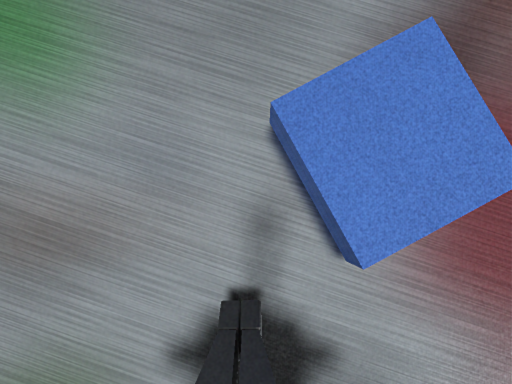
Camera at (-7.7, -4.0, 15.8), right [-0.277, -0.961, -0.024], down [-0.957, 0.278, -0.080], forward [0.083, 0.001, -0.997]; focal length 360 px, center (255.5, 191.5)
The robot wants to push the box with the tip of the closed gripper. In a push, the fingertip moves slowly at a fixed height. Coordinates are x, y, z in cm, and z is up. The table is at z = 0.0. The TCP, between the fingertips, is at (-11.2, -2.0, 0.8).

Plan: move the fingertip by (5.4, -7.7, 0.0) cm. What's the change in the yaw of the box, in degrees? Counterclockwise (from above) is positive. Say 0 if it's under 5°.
0
